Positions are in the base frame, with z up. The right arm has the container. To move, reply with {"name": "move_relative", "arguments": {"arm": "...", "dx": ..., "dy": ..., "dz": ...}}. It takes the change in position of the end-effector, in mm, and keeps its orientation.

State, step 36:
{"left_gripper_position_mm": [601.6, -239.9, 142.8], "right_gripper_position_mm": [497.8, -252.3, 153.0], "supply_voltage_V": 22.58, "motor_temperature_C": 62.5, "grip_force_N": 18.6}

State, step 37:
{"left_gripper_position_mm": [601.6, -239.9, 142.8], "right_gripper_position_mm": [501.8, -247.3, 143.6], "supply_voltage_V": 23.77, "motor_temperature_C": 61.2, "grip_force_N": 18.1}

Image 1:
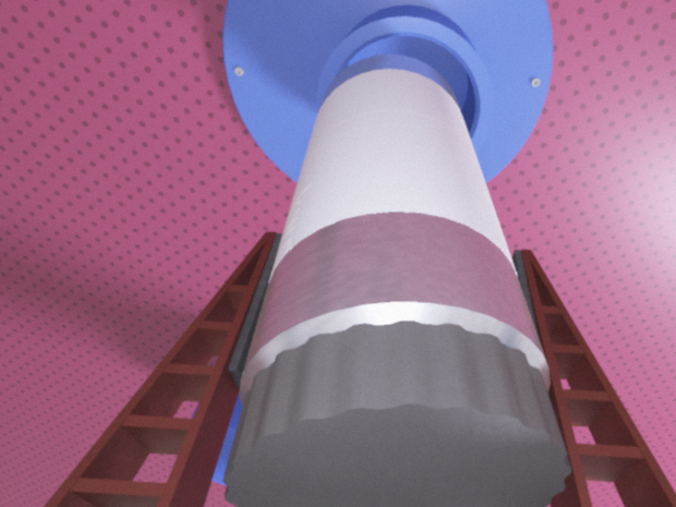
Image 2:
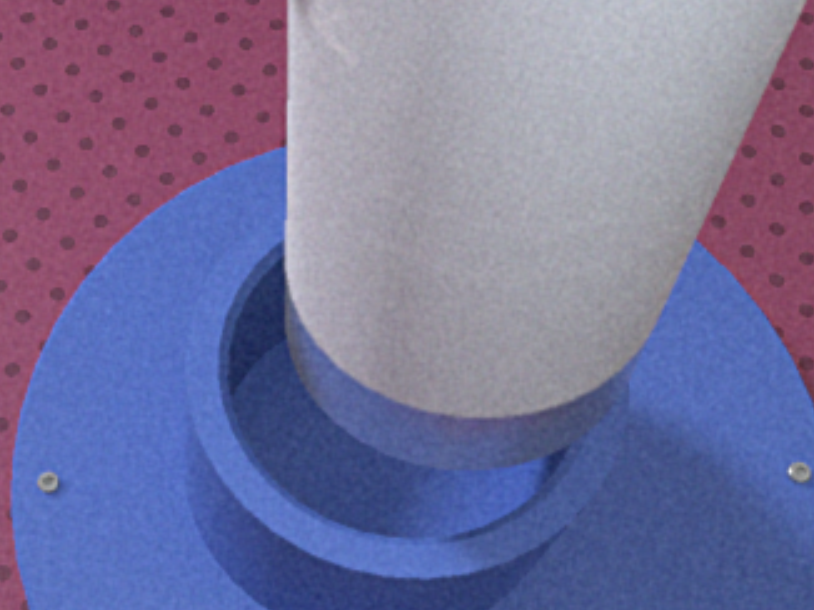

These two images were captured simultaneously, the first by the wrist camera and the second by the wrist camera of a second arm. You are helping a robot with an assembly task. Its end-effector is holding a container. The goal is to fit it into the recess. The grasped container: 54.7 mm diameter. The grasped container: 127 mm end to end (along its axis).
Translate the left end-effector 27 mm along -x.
{"name": "move_relative", "arguments": {"arm": "left", "dx": -27.0, "dy": 0.0, "dz": 0.0}}

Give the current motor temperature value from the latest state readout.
61.2 C
